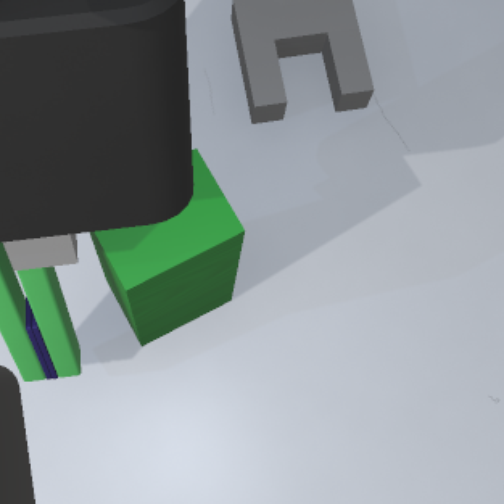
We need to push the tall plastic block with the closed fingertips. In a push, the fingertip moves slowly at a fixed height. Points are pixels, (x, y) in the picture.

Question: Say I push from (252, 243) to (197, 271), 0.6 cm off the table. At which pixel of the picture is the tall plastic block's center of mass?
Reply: (165, 259)

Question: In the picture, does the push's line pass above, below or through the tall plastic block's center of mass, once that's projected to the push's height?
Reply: Through it

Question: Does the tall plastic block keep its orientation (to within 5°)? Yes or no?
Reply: Yes
